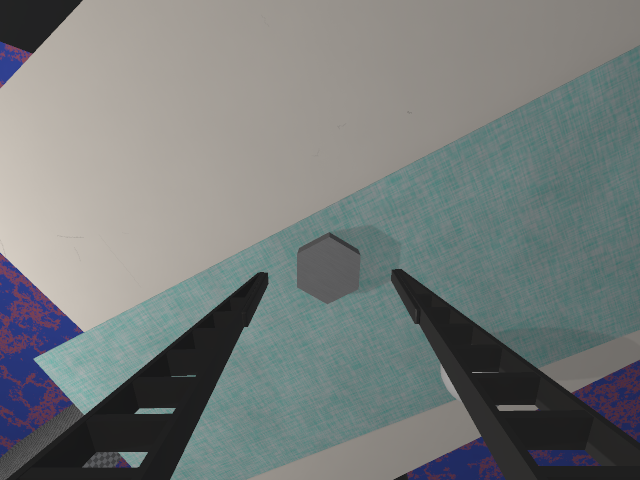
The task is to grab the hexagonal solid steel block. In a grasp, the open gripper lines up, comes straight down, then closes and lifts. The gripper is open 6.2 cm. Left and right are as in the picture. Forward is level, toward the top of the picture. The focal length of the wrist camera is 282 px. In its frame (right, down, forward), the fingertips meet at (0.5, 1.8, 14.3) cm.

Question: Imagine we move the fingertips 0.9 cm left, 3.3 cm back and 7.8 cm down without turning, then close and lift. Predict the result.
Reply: The fingers miss it, and close on air.
